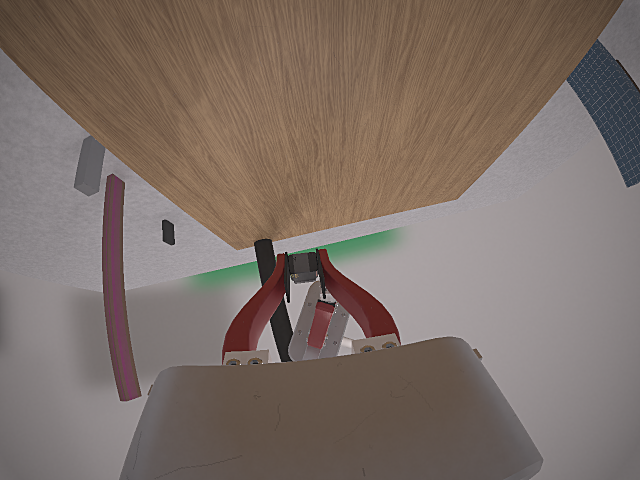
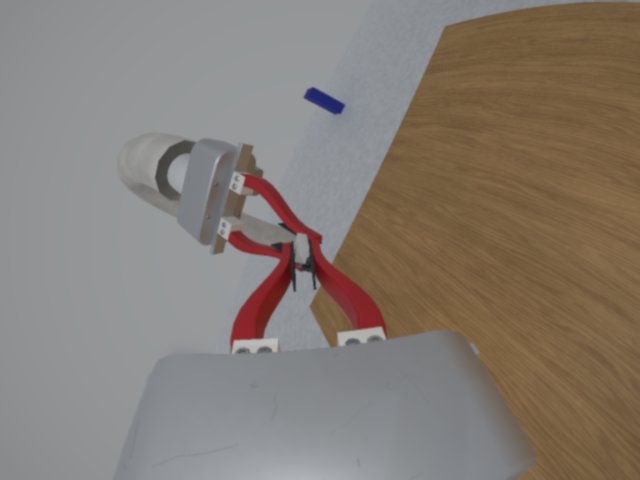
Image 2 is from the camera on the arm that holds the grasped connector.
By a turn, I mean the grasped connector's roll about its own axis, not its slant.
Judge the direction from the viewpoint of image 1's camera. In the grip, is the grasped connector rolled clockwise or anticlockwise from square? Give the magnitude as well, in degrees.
19 degrees anticlockwise
